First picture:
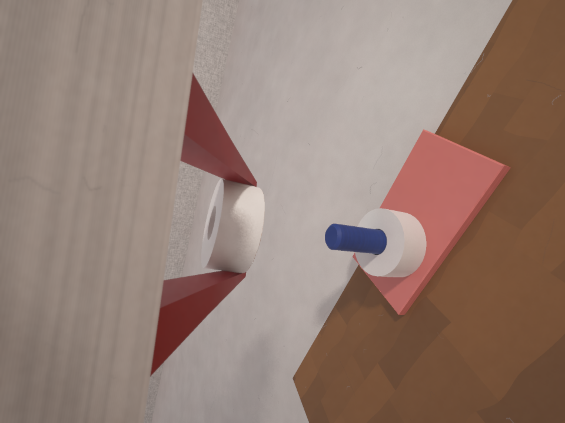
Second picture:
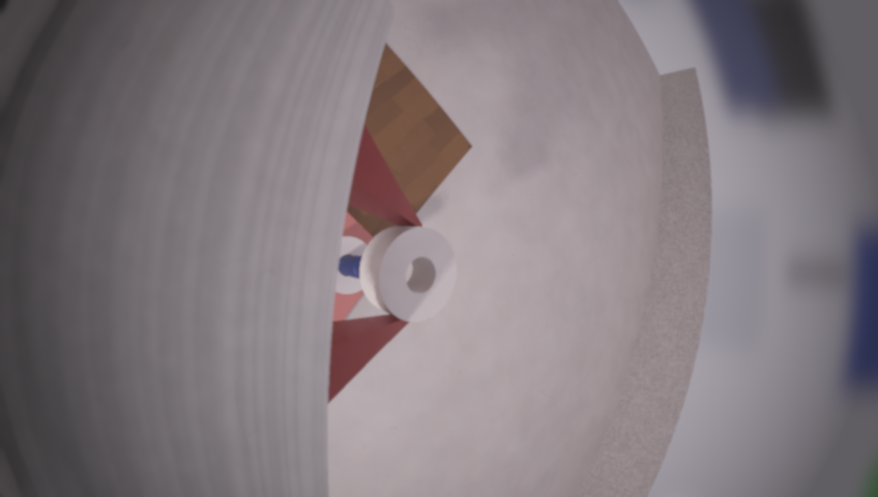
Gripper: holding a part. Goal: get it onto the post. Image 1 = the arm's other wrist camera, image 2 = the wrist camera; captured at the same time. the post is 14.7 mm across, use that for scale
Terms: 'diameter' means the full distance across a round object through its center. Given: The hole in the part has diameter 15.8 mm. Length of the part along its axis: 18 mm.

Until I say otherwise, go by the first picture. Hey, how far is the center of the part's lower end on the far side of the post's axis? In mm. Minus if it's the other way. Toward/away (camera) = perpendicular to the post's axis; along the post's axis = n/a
-2

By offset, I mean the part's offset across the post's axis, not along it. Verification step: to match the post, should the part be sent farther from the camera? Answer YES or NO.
YES

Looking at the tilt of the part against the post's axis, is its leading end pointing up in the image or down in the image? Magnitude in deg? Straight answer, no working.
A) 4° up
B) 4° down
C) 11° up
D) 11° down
B

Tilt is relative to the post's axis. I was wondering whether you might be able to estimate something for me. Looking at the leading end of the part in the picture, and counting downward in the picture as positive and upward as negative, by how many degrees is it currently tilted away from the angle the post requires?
+4°

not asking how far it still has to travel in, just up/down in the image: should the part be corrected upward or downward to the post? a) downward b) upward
b

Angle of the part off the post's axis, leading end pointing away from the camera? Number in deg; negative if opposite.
-6

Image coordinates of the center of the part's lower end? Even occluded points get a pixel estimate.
(249, 229)

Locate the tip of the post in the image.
(330, 236)

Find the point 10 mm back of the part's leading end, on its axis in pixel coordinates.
(228, 225)

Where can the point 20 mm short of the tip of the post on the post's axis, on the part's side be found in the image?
(299, 232)

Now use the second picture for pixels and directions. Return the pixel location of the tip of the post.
(365, 267)

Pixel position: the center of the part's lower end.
(398, 269)

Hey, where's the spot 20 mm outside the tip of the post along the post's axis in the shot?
(377, 269)

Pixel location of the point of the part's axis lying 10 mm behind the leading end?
(410, 272)

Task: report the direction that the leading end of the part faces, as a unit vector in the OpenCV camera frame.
[-0.66, -0.10, 0.75]

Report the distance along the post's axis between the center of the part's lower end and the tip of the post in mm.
48 mm

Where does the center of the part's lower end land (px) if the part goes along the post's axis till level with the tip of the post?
(362, 265)

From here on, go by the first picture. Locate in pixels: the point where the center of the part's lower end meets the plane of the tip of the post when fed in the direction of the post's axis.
(332, 239)

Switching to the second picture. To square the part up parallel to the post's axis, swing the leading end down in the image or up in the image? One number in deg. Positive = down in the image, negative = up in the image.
4
